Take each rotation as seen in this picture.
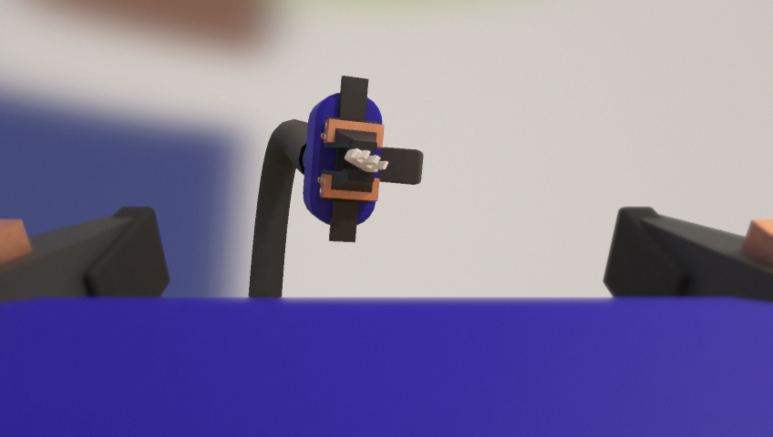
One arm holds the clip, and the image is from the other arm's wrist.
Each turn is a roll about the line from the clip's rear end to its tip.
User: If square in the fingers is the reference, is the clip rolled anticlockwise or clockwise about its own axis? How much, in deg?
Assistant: 24° clockwise
